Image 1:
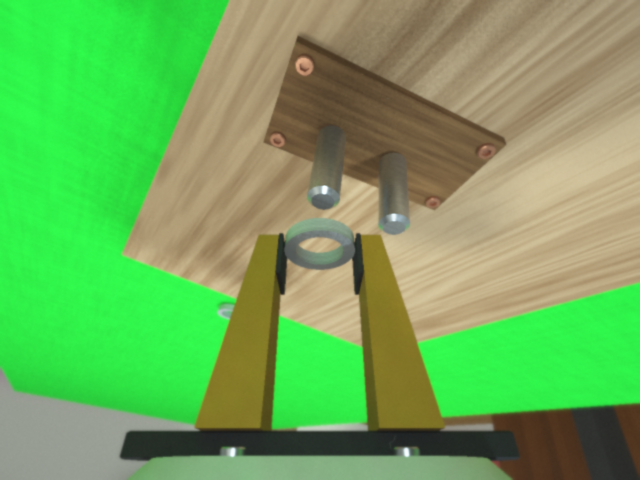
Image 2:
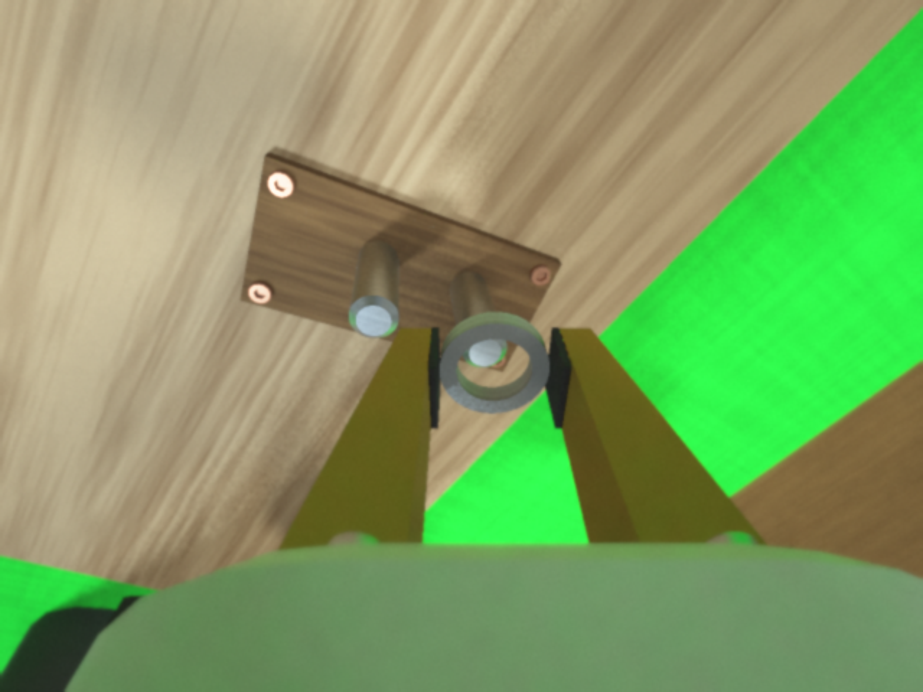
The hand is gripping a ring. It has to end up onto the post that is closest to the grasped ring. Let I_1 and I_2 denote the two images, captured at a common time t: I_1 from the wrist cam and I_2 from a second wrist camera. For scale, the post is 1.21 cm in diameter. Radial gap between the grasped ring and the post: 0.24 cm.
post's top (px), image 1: (322, 201)
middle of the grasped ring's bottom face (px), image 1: (319, 239)
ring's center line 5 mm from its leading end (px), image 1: (319, 251)
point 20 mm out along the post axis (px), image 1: (316, 246)
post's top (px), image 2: (485, 352)
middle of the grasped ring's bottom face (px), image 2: (493, 358)
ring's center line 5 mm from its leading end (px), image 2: (494, 370)
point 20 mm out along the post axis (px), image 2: (498, 402)
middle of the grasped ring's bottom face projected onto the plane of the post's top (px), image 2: (485, 331)
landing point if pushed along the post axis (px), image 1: (323, 214)
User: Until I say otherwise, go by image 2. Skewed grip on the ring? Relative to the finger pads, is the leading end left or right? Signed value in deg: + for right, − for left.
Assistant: 0
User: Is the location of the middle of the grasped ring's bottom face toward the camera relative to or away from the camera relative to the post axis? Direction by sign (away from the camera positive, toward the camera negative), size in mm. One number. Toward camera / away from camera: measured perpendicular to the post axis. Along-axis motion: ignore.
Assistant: -6
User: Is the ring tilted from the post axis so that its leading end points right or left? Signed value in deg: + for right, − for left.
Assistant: 6
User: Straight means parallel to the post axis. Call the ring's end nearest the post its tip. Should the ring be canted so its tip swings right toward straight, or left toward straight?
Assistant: Left
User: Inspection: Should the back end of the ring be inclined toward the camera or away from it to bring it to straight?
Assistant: The back end should be inclined 3° away from the camera.
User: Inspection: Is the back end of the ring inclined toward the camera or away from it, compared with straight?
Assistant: The back end is inclined 3° toward the camera.
